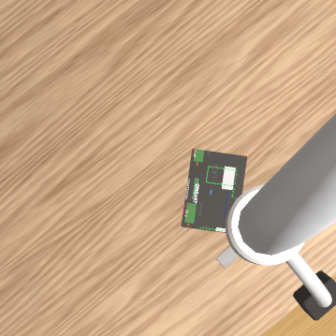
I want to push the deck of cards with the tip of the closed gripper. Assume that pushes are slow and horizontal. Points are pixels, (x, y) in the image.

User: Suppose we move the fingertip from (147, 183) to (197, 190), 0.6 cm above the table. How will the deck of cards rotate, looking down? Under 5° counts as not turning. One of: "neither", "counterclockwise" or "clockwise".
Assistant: neither
